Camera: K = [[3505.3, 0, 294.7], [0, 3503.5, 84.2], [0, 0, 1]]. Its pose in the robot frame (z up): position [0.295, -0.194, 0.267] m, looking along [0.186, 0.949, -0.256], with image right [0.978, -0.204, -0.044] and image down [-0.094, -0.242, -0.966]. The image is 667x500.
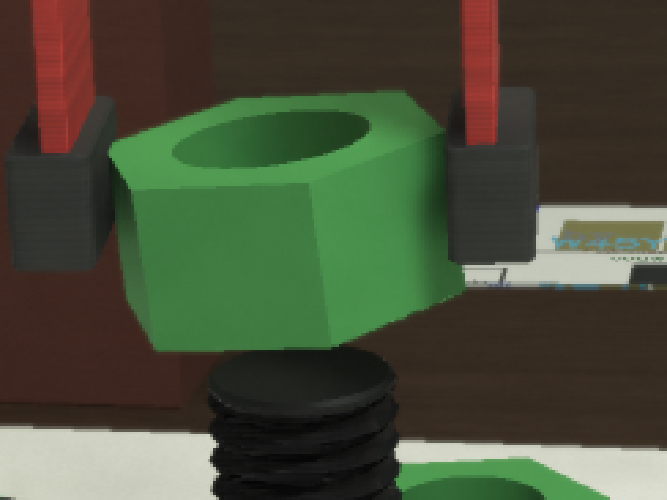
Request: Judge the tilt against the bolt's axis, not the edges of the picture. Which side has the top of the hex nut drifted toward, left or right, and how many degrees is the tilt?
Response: Left, 5°
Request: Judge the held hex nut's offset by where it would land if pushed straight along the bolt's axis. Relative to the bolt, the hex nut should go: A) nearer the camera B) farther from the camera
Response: A
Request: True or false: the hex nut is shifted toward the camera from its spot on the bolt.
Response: False
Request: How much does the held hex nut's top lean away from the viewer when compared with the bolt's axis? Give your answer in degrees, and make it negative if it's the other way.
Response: 1
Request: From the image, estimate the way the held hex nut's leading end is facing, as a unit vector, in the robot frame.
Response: [0.09, -0.03, -1.00]
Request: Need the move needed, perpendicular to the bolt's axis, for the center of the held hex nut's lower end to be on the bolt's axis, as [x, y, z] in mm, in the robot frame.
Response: [0.1, -2.2, 0.0]
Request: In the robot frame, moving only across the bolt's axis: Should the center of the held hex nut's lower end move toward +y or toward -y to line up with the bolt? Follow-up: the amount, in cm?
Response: -y, 0.22 cm
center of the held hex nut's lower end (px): [293, 297]
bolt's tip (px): [301, 372]
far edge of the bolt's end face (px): [300, 343]
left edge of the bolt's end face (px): [213, 376]
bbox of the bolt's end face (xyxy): [213, 343, 389, 402]
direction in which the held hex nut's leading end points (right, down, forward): [0.13, 0.96, 0.24]
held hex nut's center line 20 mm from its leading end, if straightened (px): [286, 141]
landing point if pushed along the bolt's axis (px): [297, 366]
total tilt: 5°
